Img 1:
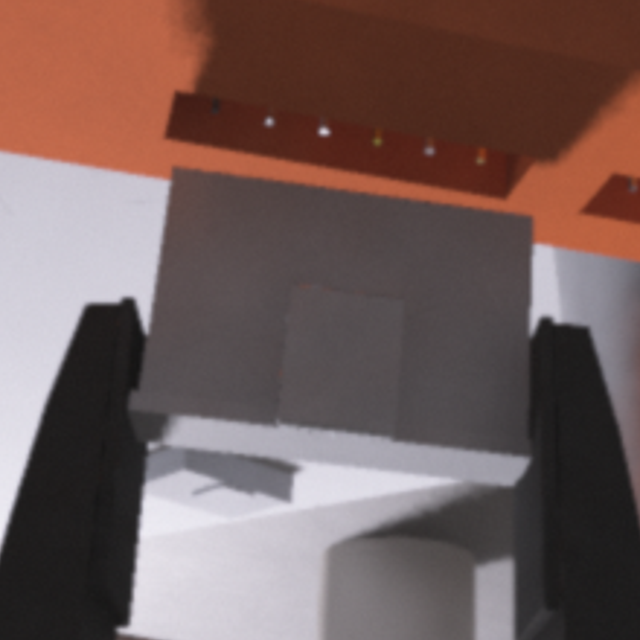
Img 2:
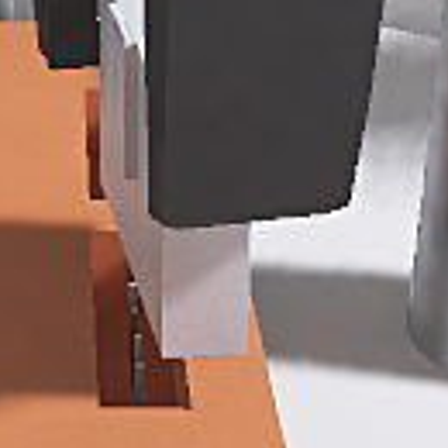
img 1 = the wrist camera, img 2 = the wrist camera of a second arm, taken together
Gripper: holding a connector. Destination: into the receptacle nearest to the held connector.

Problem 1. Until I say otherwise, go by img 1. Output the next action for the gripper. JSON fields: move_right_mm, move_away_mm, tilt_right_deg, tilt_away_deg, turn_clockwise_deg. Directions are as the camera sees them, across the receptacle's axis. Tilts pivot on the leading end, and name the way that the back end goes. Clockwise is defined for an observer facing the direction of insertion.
{"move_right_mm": -0.2, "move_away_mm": -3.6, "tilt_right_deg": 2, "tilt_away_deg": 0, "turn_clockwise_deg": 7}
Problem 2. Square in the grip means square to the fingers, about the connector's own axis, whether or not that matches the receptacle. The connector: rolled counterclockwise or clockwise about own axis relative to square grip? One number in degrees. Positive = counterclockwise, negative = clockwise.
-6
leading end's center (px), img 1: [350, 209]
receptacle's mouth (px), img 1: [350, 148]
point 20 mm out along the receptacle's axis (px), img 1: [343, 315]
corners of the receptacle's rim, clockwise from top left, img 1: [174, 90], [537, 158], [505, 200], [163, 138]
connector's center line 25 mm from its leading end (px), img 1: [331, 421]
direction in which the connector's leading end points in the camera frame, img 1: [0.08, -0.93, 0.35]
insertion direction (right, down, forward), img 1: [0.04, -0.94, 0.34]
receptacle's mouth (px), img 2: [135, 310]
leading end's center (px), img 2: [166, 260]
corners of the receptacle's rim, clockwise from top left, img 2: [90, 231], [166, 231], [192, 409], [98, 408]
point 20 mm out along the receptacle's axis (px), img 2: [135, 140]
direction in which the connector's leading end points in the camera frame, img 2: [0.03, 0.96, 0.29]
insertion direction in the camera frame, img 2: [0.03, 0.97, 0.25]
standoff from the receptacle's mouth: 5 mm
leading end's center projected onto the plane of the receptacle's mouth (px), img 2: [166, 306]
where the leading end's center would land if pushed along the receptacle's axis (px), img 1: [352, 166]
